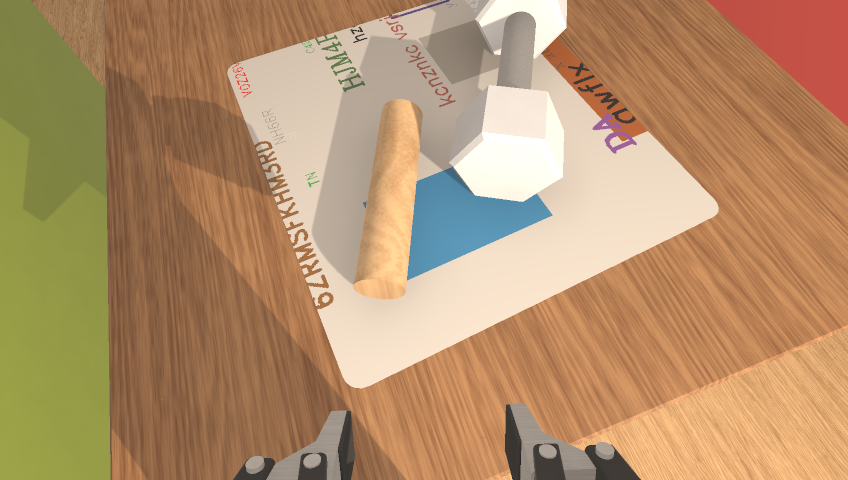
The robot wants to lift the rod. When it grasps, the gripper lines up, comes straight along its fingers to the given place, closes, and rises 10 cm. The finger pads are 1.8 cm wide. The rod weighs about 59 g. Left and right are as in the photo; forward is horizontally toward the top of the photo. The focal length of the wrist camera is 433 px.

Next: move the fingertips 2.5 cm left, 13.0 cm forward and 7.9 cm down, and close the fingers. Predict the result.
It's held firmly, and lifts cleanly.

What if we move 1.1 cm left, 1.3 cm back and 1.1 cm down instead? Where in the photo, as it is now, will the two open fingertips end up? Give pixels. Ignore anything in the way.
[322, 479] and [471, 473]

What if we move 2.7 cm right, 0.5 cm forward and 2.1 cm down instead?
[437, 422] and [569, 416]
